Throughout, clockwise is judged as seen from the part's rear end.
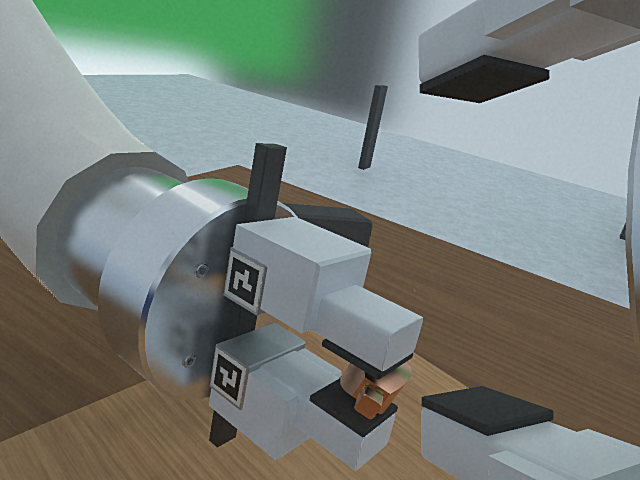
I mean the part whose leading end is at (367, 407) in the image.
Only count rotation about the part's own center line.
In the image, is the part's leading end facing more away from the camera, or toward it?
Toward
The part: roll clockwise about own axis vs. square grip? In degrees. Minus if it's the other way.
-18
